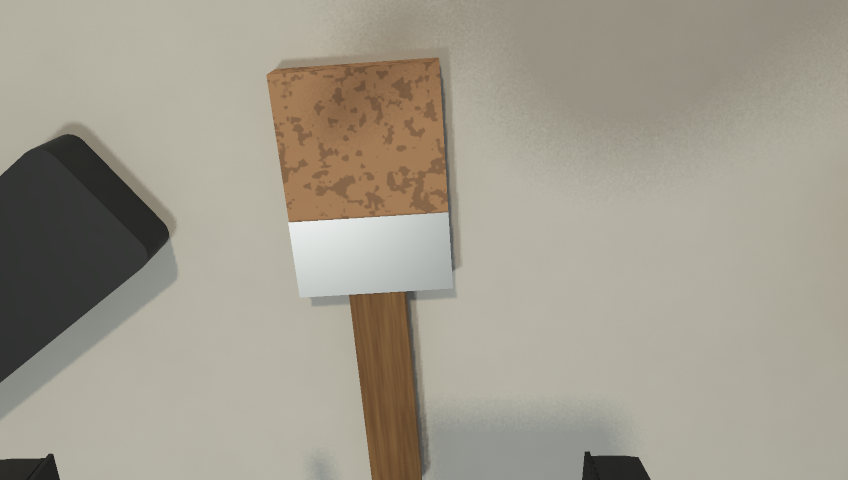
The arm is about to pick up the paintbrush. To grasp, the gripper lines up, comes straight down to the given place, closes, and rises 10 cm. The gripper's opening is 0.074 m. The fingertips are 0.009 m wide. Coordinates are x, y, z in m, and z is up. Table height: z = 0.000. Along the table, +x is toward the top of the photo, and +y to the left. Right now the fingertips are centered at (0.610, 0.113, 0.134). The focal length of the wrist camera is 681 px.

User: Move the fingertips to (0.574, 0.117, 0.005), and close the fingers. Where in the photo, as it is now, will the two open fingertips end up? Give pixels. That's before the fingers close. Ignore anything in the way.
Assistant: (262, 298) and (482, 296)

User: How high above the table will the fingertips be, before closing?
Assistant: 0.005 m

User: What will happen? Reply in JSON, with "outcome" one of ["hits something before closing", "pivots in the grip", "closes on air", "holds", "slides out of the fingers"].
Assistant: {"outcome": "holds"}

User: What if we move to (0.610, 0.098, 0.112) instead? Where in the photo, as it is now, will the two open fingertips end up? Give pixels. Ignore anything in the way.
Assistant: (209, 389) and (642, 387)
